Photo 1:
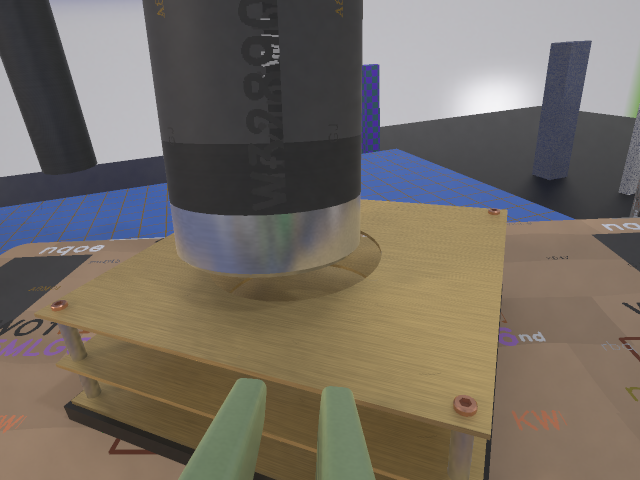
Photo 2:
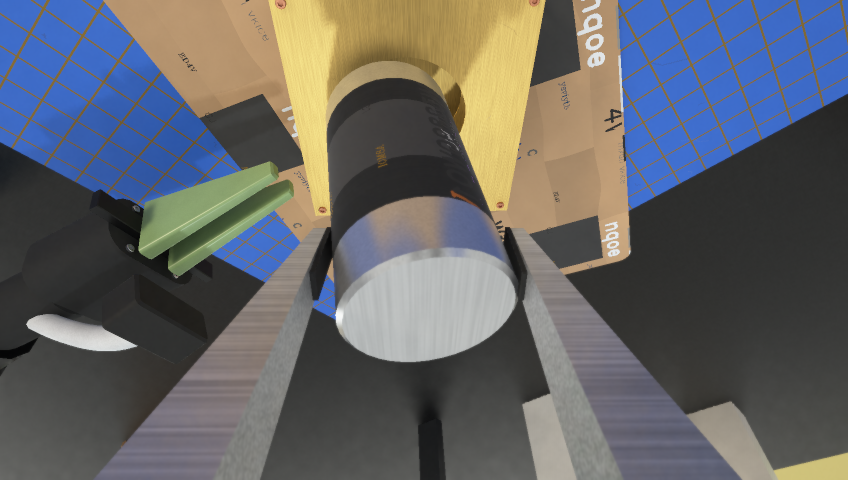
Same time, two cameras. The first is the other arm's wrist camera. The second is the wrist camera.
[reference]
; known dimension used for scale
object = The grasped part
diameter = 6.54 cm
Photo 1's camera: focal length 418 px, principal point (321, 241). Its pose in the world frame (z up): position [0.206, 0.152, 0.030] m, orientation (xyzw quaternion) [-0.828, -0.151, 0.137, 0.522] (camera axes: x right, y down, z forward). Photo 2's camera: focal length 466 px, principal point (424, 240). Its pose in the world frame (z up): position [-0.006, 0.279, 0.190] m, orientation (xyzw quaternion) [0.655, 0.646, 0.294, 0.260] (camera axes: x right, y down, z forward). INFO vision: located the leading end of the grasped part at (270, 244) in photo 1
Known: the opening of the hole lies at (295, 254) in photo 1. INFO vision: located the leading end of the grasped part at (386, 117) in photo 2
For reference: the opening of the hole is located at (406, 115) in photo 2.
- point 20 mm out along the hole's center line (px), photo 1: (290, 206)
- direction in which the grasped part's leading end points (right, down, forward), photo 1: [0.02, 0.95, 0.31]
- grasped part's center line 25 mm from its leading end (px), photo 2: (392, 144)
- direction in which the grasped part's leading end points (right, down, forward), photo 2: [-0.17, -0.71, 0.68]
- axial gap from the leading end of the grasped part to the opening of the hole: 9 mm
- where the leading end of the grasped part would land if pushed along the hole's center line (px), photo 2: (387, 109)
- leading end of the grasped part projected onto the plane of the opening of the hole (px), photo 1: (273, 265)
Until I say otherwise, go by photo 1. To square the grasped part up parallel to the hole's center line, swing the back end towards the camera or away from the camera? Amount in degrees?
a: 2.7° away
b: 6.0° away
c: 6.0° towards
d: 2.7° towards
c
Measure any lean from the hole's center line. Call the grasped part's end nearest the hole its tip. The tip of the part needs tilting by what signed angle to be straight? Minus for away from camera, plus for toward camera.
-6.0°
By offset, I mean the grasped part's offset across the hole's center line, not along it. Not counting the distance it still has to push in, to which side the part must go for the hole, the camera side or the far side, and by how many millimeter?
To the far side, 7 mm.
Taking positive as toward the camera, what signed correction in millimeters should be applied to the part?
-7 mm
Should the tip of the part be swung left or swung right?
It should be swung right.
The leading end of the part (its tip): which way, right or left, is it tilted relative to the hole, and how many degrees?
Left, 3.7°
